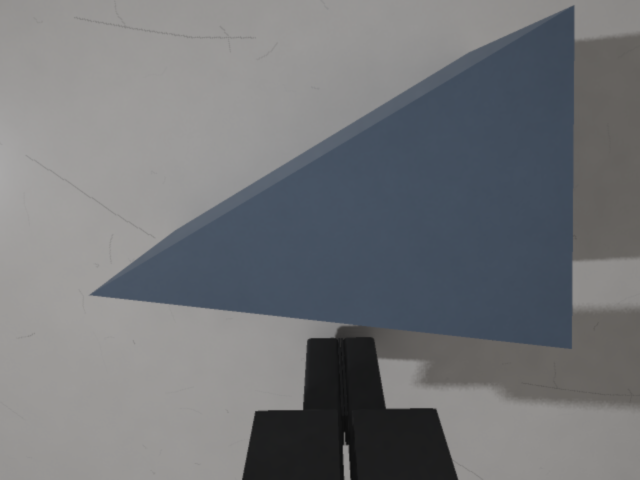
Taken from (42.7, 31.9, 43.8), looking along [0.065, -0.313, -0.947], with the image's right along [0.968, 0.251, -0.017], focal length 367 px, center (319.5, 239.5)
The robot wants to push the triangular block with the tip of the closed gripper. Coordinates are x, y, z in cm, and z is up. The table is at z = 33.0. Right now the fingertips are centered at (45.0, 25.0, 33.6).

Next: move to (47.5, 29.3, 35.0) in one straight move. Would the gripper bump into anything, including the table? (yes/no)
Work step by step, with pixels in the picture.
Path of the gripper's tip: (340, 351) to (482, 268)
Height above the table: 0.6 cm to 2.0 cm
After 3.4 cm, a finger hits the triangular block at (462, 283).
Answer: yes

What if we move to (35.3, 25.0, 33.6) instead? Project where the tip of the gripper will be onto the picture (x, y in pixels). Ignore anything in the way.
(40, 282)

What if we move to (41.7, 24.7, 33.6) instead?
(240, 334)

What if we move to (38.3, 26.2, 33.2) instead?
(144, 265)

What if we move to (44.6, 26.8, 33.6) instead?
(343, 299)
